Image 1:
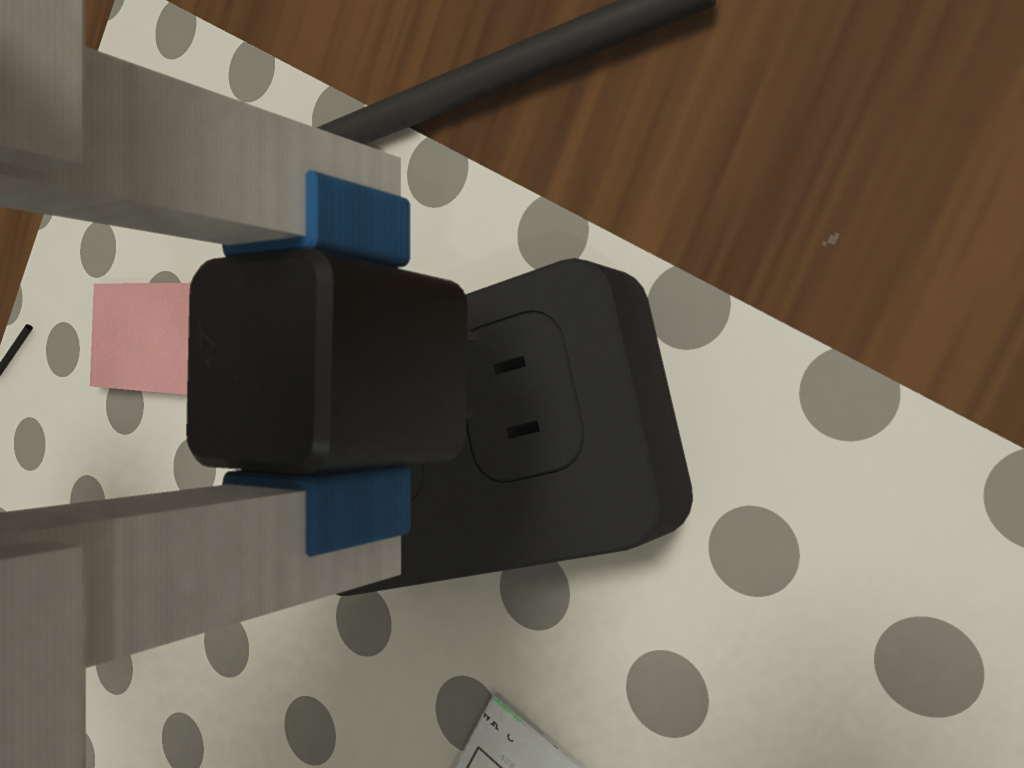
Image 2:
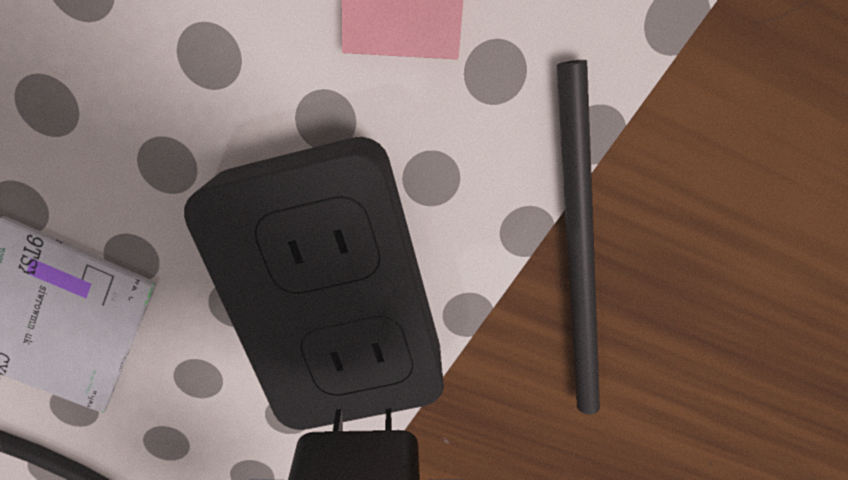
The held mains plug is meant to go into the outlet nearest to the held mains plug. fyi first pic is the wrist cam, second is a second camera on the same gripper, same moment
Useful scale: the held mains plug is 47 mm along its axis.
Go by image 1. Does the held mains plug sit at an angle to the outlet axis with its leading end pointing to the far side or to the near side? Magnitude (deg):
Near side, 0.9°

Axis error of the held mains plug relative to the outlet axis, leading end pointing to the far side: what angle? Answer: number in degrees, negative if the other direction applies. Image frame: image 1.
-0.9

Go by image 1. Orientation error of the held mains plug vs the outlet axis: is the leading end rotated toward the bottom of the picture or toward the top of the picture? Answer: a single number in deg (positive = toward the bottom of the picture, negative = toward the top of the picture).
1.2

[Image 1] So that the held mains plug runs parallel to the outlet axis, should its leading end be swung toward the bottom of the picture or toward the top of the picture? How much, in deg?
Up, 1.2°

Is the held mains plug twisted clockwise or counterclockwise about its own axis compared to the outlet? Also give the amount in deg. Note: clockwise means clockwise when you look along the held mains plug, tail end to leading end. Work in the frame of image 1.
Clockwise, 13.9°

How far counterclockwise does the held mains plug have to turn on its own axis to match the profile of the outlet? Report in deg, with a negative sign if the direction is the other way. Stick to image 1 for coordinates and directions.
13.9

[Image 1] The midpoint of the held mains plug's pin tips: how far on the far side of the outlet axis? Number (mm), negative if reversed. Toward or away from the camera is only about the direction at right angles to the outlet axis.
-2

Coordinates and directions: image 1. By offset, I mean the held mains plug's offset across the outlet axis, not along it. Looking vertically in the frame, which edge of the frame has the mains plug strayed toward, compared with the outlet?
The top edge

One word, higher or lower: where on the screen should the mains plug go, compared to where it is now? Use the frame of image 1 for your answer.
lower

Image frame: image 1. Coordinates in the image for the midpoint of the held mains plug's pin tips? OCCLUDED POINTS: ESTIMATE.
x=463, y=375

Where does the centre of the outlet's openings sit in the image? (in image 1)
x=516, y=397

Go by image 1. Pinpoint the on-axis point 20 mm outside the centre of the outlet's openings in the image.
x=459, y=398

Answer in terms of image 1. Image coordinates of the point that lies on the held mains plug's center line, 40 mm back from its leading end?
x=291, y=363

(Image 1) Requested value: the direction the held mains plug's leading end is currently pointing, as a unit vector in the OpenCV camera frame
[0.51, 0.03, 0.86]

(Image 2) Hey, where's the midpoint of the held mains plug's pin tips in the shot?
x=364, y=417

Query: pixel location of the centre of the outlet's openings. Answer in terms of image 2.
x=357, y=357

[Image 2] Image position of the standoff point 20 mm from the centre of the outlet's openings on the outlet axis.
x=349, y=404

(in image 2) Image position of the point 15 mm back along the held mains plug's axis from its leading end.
x=360, y=463

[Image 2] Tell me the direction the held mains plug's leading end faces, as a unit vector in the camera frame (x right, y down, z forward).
[-0.03, -0.38, 0.92]

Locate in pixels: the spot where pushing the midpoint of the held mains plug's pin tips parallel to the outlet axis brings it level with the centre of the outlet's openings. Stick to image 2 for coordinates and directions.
x=370, y=363

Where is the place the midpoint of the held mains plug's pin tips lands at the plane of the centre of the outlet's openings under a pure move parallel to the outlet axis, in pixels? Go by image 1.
x=527, y=377

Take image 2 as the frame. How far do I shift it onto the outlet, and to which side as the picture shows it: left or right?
4 mm to the left

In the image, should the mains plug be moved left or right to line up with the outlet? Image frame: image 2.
Left
